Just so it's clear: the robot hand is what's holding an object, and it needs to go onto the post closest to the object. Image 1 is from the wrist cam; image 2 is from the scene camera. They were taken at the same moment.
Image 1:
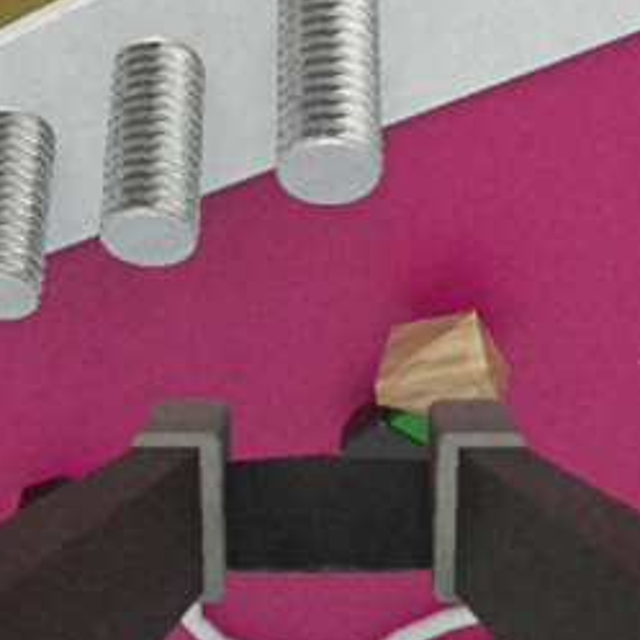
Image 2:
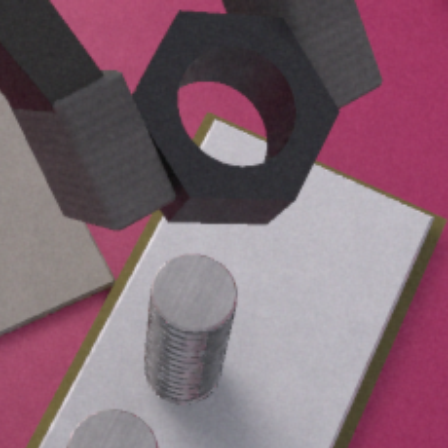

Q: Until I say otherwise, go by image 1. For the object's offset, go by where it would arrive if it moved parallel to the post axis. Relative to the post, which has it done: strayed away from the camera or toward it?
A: toward
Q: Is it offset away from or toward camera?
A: Toward
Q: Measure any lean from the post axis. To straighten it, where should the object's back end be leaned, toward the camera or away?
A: It should be leaned toward the camera.
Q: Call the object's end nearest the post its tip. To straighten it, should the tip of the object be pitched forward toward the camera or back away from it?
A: The tip should be pitched back away from the camera.
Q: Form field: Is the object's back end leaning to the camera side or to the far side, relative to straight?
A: The back end leans 17° to the far side.
